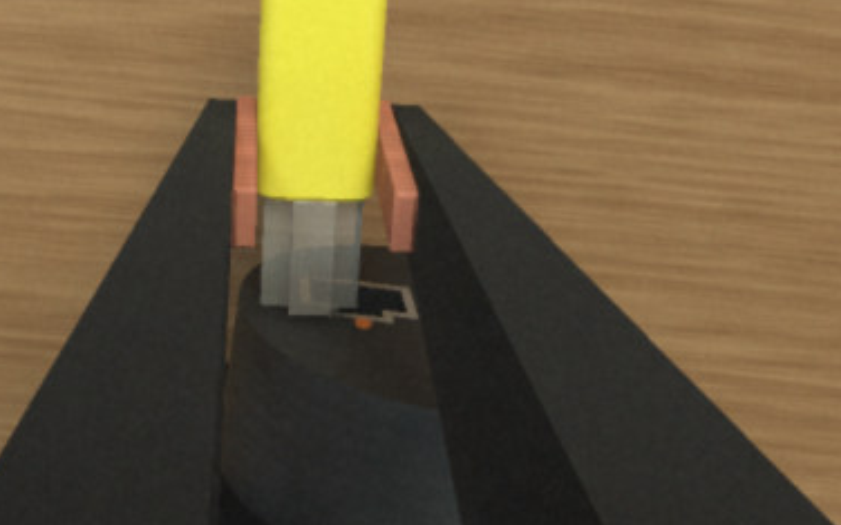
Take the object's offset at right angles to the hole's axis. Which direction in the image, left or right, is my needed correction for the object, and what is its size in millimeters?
Right, 6.2 mm
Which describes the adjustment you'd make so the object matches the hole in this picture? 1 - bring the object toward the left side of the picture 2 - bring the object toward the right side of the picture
2
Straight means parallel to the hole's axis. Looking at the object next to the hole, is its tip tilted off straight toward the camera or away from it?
Its tip is tilted off away from the camera.
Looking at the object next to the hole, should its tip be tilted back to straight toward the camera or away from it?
Its tip should be tilted back toward the camera.
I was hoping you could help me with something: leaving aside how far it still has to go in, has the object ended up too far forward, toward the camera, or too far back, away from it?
forward
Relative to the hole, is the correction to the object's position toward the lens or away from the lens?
Away from the lens
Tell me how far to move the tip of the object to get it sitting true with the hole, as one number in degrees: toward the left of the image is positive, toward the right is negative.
5°
